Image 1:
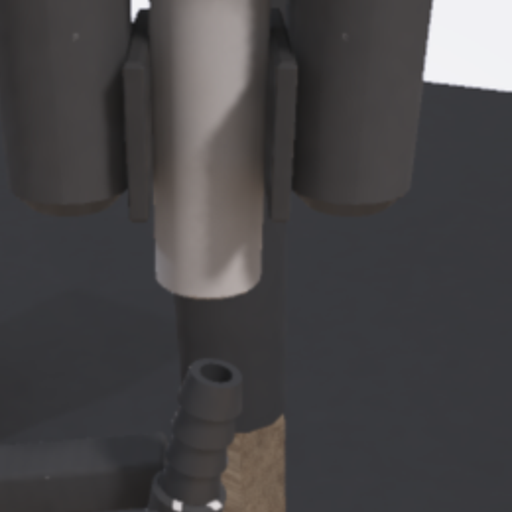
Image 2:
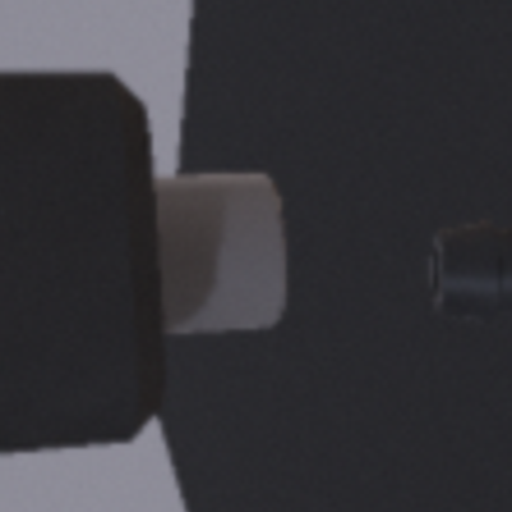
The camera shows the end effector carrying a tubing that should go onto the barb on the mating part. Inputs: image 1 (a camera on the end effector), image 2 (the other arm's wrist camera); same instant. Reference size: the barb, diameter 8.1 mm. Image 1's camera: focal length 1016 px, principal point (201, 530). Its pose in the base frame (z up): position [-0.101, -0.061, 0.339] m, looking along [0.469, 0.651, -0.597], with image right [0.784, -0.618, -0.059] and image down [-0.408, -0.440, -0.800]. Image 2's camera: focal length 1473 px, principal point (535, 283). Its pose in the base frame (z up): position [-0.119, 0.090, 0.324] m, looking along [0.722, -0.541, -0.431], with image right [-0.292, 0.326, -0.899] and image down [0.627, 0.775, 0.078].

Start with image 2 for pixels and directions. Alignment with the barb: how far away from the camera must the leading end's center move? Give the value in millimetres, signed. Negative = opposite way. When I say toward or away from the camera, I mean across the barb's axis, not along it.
3.4
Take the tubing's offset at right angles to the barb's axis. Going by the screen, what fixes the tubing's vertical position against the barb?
Bring it lower
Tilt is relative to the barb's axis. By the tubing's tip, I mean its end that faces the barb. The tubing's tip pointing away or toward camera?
away
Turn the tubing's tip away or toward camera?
toward
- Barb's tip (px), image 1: (216, 373)
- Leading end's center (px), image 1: (208, 277)
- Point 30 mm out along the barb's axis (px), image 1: (273, 121)
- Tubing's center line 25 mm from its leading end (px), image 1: (209, 28)
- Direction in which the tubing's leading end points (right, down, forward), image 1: [0.00, 0.79, 0.62]
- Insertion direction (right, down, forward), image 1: [-0.18, 0.74, 0.64]
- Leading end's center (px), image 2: (269, 250)
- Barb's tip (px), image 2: (437, 272)
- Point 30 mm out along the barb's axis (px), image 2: (32, 275)
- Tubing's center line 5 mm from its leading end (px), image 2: (200, 253)
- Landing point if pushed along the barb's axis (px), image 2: (443, 249)
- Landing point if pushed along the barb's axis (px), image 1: (187, 376)
